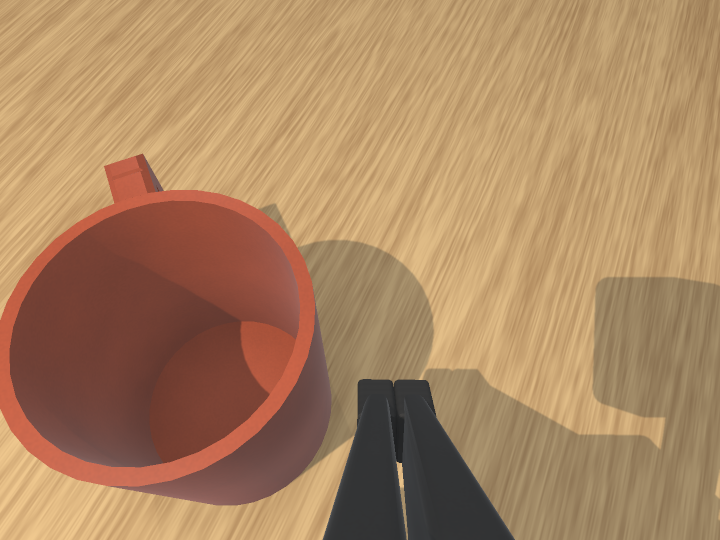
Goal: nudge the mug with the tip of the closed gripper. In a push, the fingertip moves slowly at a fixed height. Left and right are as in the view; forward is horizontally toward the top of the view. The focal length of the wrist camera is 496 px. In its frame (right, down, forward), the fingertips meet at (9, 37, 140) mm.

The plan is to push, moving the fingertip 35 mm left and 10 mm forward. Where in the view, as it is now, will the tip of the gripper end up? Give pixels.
(272, 367)

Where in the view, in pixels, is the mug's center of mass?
(207, 358)

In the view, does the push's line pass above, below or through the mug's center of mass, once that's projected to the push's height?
Through it

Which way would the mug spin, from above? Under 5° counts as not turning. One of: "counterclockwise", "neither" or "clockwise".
neither

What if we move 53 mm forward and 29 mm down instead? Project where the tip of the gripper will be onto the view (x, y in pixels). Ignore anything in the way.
(383, 279)

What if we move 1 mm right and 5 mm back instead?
(398, 418)

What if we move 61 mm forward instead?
(387, 222)

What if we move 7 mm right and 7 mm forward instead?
(417, 378)

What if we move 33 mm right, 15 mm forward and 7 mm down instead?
(497, 359)

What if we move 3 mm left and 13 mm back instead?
(382, 449)

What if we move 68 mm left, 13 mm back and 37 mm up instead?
(69, 421)

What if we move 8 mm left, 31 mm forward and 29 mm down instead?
(361, 333)
